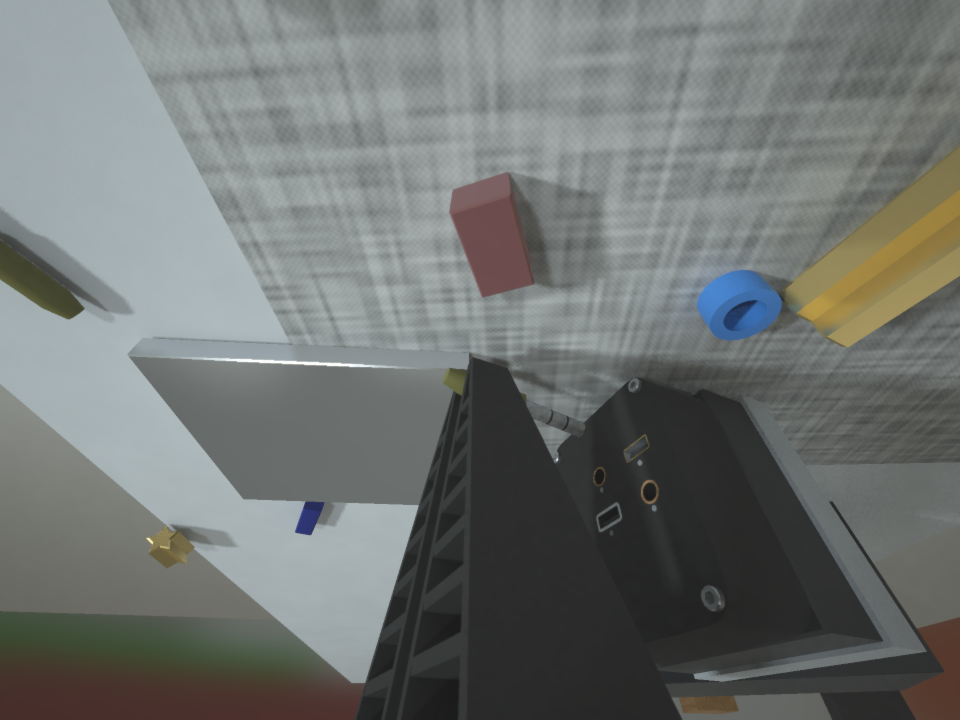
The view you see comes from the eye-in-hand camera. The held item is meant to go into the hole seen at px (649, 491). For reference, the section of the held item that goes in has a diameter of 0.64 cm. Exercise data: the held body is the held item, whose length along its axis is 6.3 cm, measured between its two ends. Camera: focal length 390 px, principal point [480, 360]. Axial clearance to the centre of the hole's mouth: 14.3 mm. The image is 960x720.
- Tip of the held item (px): [582, 430]
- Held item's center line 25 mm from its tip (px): [531, 409]
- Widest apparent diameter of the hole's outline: 19 px
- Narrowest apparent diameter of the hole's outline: 14 px
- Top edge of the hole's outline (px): [651, 482]
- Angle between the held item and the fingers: 95°
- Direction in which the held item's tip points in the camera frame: [0.89, 0.38, 0.25]
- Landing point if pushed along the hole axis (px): [610, 438]
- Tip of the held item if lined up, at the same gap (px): [617, 483]
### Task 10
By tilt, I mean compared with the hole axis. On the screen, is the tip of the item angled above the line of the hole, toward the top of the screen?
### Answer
No
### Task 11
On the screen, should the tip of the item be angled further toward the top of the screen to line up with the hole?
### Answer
Yes
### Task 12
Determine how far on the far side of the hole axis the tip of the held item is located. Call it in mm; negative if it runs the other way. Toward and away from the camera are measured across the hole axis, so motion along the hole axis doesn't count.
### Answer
27.6
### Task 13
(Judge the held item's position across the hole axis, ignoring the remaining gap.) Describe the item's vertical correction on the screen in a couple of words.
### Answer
Move it down
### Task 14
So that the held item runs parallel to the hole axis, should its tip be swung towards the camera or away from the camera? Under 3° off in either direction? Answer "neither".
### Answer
neither
